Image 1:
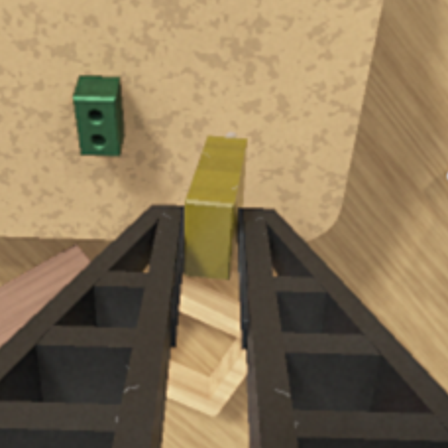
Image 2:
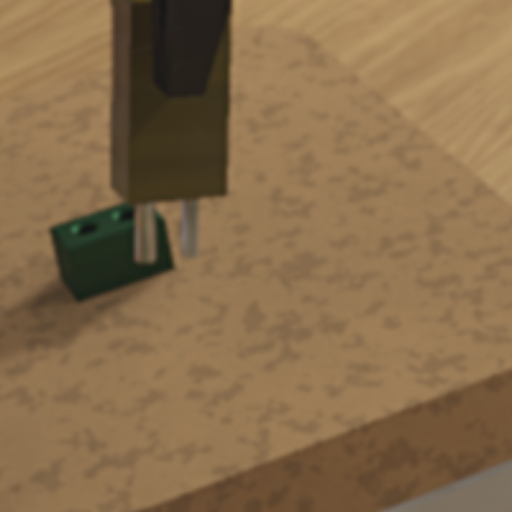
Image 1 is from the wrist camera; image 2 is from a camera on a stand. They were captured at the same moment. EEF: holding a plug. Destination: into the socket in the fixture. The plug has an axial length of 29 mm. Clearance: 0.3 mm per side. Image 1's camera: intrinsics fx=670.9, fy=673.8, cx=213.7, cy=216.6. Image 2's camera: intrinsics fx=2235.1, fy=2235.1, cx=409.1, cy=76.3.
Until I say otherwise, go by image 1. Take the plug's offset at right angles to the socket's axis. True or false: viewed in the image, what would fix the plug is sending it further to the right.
False
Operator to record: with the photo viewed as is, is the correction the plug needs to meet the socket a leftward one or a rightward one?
Leftward
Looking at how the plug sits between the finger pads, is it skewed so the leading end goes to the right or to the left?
right
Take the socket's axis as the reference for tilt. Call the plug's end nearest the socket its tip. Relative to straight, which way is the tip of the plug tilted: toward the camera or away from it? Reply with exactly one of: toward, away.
away
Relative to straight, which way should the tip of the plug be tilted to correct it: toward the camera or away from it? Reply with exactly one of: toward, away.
toward
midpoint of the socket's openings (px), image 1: (96, 129)
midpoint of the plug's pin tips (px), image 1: (230, 152)
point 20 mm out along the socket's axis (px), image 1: (76, 207)
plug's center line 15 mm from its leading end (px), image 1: (220, 192)
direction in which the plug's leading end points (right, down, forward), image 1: [0.12, -0.47, 0.87]
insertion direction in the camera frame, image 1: [0.02, -0.67, 0.74]
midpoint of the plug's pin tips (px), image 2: (167, 257)
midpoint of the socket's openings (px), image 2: (106, 221)
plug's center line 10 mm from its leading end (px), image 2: (169, 168)
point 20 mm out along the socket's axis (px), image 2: (73, 68)
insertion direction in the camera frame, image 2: [0.13, 0.89, 0.43]
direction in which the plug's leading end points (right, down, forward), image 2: [-0.04, 0.97, 0.25]
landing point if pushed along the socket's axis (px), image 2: (176, 303)
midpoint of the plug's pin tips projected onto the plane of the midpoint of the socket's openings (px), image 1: (230, 131)
